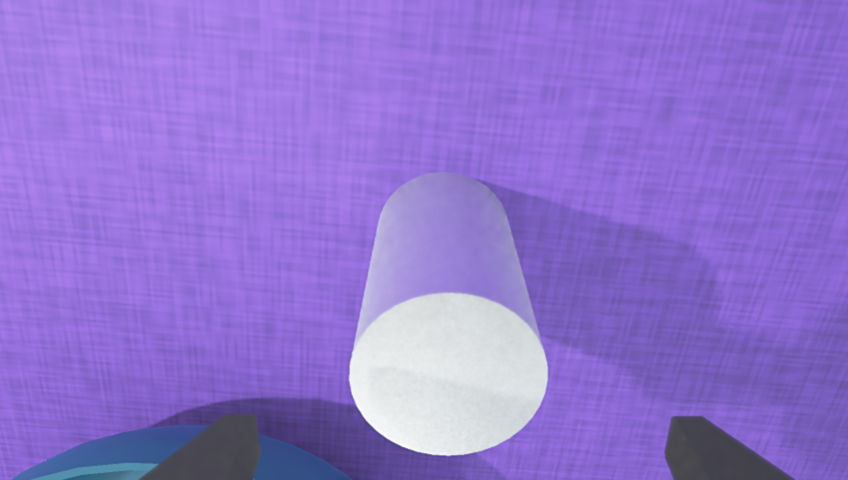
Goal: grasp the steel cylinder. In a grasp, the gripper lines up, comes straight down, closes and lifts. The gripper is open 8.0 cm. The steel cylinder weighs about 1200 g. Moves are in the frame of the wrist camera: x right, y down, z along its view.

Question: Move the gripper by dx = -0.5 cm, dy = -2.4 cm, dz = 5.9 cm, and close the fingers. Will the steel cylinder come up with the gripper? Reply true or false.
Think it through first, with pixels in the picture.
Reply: Open fingertips: [293, 286] and [572, 287]
Their height above the table: 5.0 cm
Way in: clear.
The fingers overlap it by 3.5 cm from their tips.
Width at the pads: 4.7 cm
Once gripped, the pads press on it head-on.
Weight: about 1200 g
Center of mass: [445, 292], 0.6 cm horizontally from the middle of where it's gripped
The pads can hold that.
Answer: true
